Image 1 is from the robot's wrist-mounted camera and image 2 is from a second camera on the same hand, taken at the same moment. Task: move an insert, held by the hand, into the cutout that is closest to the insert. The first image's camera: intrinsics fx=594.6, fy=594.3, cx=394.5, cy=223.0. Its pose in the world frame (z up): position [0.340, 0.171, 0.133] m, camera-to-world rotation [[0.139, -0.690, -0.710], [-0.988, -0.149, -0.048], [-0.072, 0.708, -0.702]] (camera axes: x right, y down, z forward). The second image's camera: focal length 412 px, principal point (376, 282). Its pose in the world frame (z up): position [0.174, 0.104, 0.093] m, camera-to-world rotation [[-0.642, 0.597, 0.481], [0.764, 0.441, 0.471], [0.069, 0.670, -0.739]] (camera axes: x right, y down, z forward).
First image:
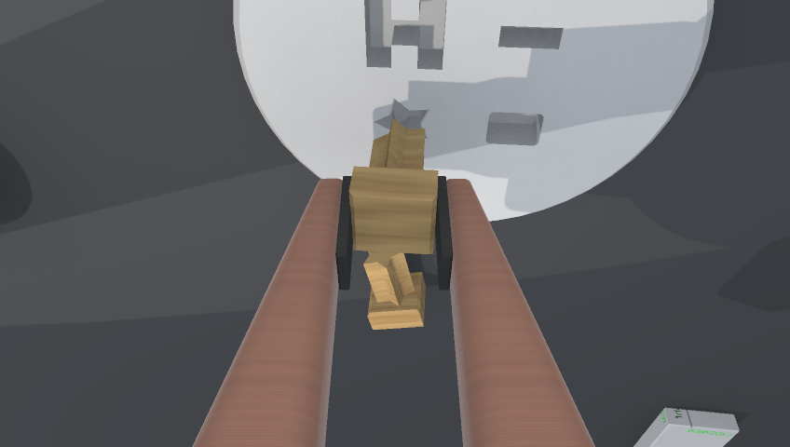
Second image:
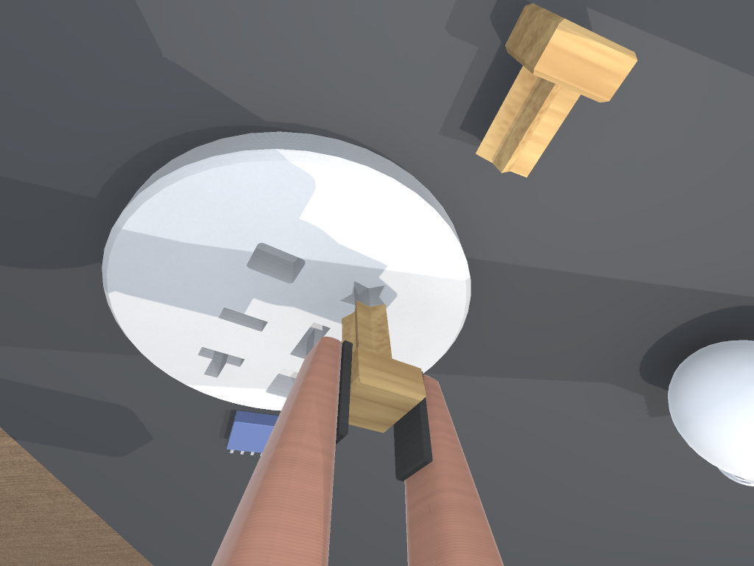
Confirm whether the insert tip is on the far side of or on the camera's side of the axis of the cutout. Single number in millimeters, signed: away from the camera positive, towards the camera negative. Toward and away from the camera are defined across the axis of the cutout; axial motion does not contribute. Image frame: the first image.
0.1
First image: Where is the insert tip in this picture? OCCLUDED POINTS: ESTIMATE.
(401, 141)
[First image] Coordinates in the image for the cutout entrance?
(403, 124)
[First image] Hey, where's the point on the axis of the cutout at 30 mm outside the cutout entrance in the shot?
(395, 198)
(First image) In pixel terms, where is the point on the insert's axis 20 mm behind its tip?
(396, 191)
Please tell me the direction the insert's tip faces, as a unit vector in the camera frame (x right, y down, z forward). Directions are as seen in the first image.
[0.07, -0.71, 0.70]
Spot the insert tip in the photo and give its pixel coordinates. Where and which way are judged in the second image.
(366, 316)
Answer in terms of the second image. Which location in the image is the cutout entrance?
(365, 299)
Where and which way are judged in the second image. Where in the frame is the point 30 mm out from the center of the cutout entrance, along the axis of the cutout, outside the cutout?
(370, 378)
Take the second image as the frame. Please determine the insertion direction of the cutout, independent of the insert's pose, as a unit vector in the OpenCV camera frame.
[-0.07, -0.67, 0.74]
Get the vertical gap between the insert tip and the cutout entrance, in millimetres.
7.5 mm
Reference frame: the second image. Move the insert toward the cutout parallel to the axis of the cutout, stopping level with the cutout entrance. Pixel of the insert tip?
(365, 299)
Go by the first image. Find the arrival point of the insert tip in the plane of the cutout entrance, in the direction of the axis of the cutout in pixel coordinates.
(403, 124)
